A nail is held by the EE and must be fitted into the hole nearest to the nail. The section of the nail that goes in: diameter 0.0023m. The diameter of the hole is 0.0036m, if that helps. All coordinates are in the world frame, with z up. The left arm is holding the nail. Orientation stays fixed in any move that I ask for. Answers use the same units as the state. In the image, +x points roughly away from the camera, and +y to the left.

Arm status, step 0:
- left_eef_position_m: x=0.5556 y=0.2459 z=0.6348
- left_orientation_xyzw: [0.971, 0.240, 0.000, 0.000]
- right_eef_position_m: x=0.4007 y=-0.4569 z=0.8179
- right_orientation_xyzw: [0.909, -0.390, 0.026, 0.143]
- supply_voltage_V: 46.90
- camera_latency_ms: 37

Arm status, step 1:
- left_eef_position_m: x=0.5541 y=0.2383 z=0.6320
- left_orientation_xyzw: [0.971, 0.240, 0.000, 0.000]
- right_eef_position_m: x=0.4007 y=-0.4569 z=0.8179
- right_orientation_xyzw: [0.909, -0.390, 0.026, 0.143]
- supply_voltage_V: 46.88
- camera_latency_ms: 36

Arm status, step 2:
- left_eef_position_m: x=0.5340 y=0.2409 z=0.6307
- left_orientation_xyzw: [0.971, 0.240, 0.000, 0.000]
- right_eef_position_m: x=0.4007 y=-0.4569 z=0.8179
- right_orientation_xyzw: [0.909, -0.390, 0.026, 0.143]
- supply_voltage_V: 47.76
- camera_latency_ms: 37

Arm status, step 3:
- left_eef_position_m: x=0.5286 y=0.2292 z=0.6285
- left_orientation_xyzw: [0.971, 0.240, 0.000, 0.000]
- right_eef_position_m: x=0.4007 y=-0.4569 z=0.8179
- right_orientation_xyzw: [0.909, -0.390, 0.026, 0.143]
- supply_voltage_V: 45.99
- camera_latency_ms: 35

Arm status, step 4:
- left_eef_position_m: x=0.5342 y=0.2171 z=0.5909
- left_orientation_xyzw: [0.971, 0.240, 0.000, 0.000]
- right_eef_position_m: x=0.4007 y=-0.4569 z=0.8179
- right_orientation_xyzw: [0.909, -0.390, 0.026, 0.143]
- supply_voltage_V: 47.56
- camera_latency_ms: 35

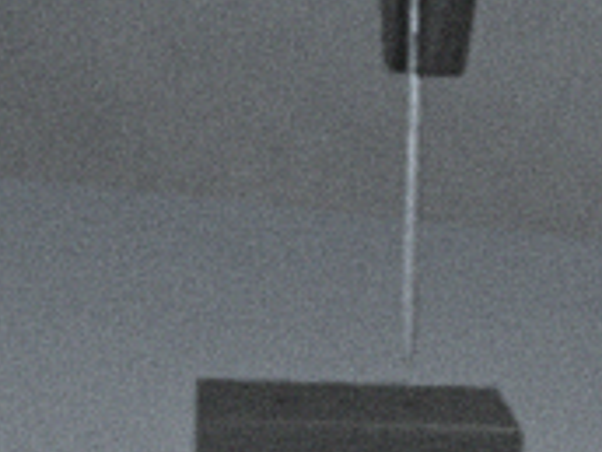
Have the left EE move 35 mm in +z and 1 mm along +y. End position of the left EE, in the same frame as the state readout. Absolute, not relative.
x=0.5342 y=0.2181 z=0.6259
